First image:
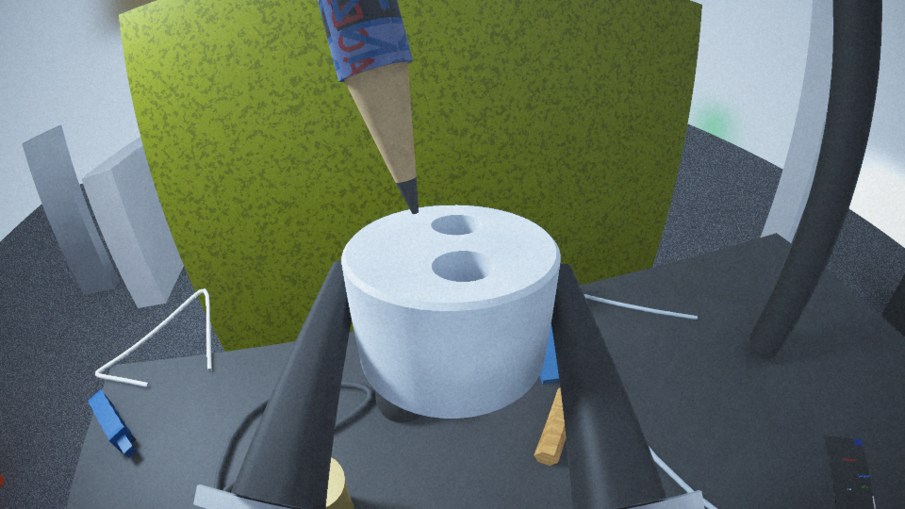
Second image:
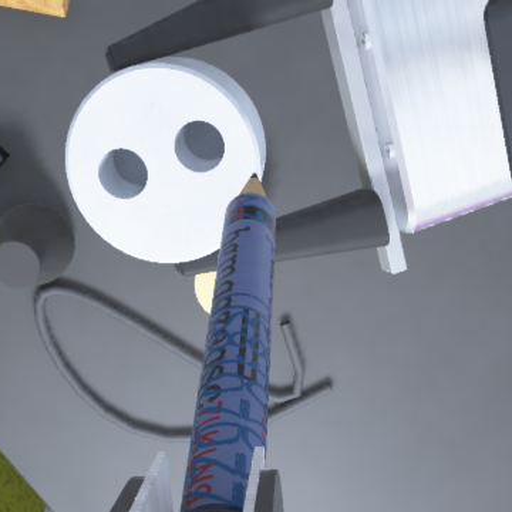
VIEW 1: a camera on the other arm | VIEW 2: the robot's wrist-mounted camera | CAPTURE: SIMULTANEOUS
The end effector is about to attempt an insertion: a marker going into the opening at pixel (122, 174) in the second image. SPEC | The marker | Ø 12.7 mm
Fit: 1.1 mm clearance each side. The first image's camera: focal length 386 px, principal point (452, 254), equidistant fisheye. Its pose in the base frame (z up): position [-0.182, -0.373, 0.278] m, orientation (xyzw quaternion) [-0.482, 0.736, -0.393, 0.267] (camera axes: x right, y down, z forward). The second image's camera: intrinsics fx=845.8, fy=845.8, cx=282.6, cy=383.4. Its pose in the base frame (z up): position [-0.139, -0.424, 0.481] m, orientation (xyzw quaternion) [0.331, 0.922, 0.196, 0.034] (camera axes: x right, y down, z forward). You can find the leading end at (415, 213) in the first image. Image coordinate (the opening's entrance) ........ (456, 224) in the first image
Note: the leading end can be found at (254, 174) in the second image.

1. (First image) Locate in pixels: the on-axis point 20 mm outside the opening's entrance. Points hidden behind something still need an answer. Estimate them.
(455, 157)

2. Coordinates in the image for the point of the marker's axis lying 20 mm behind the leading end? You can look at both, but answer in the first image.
(384, 104)

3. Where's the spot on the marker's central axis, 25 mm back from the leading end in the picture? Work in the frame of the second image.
(250, 215)

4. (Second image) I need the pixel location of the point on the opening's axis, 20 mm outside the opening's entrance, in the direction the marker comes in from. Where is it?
(108, 187)

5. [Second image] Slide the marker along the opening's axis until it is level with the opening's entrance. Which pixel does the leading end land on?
(258, 162)

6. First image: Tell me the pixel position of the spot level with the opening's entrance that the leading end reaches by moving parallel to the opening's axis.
(421, 302)

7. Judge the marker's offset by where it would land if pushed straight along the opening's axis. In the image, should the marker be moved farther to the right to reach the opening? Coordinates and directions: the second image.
No

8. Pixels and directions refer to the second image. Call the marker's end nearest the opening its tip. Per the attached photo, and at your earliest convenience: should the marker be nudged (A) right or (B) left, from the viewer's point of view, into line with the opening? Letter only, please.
B

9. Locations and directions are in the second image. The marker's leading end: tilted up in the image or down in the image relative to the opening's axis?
up

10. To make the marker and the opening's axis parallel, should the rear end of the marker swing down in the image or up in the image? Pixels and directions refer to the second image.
up

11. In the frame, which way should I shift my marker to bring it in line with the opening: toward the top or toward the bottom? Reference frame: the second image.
bottom
